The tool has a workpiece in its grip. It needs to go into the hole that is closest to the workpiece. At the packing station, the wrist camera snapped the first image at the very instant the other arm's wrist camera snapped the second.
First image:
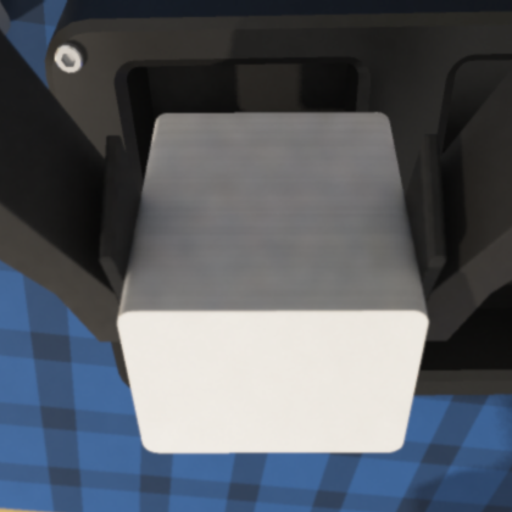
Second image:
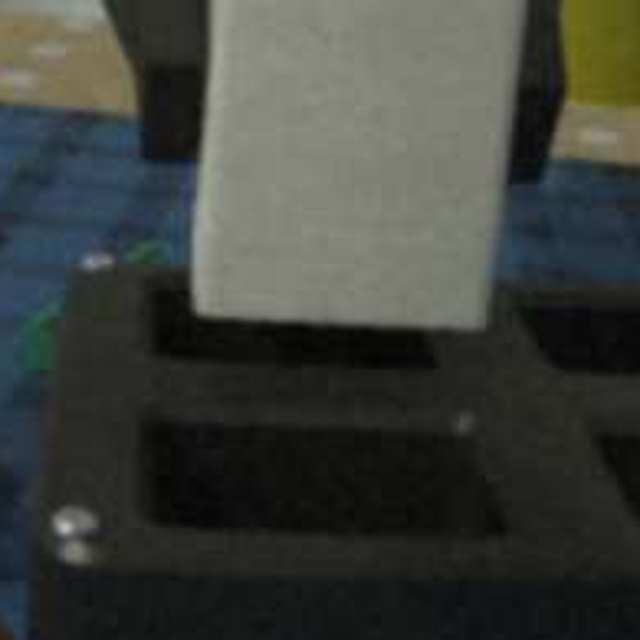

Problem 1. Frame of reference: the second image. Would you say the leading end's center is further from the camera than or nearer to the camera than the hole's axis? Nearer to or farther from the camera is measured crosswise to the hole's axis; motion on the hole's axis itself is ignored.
Nearer
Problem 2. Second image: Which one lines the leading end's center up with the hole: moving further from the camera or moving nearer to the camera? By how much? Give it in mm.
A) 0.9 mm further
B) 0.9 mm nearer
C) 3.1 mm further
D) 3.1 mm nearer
C
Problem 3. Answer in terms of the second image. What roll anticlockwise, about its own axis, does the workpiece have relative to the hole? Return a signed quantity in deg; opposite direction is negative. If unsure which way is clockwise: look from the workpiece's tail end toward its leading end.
-1
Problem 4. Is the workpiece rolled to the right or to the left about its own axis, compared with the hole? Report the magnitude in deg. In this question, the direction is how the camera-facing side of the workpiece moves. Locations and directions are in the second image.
Left, 1°
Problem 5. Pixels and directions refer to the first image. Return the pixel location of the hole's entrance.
x=245, y=149
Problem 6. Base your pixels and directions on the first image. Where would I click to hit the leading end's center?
x=272, y=188
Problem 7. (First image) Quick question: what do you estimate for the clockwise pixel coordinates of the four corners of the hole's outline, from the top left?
x=123, y=71, x=360, y=67, x=349, y=216, x=147, y=219
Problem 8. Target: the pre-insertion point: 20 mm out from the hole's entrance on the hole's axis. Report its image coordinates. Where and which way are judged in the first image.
x=242, y=210
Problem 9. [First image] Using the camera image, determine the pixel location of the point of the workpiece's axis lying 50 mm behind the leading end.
x=272, y=378
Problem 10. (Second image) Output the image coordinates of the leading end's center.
x=333, y=284
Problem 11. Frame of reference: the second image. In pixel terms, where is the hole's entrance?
x=292, y=320
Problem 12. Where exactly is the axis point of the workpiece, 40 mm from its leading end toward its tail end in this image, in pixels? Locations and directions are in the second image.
x=359, y=18
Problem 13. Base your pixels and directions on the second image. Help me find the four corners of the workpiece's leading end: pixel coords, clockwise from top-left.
x=192, y=243, x=454, y=257, x=489, y=328, x=195, y=314
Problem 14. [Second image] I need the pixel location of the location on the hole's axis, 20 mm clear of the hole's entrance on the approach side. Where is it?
x=303, y=194
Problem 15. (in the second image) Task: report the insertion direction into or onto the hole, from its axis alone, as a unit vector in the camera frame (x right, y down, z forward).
[-0.07, 0.97, 0.21]
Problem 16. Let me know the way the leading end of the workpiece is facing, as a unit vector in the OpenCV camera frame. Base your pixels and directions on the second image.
[-0.07, 0.97, 0.21]
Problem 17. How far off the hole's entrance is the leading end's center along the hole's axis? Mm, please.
7.5 mm
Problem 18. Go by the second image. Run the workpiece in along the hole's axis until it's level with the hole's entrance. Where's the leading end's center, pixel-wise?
x=329, y=331
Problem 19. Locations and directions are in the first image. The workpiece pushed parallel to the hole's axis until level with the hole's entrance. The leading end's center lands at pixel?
x=272, y=167
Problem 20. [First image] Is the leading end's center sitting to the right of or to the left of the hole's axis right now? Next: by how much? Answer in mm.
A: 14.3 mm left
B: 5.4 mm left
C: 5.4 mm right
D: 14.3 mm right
C
